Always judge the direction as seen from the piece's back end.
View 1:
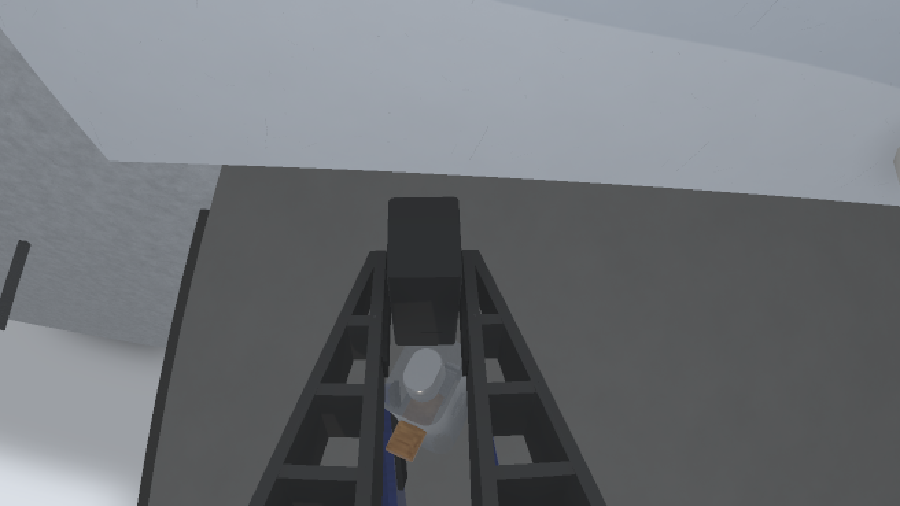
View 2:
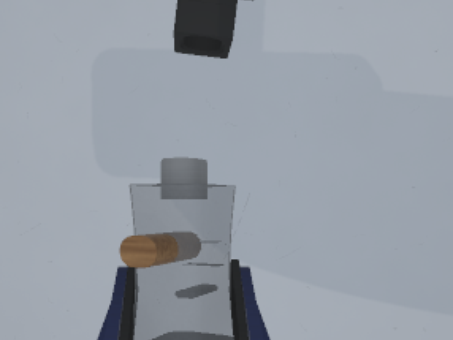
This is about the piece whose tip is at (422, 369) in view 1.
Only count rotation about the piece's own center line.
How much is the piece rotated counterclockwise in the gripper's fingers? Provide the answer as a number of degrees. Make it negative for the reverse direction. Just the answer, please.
27
